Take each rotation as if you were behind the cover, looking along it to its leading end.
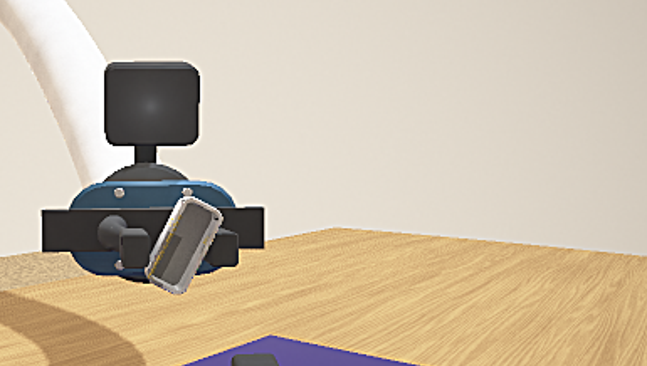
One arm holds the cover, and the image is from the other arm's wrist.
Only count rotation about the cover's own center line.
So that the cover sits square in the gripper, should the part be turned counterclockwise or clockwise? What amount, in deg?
28 degrees clockwise
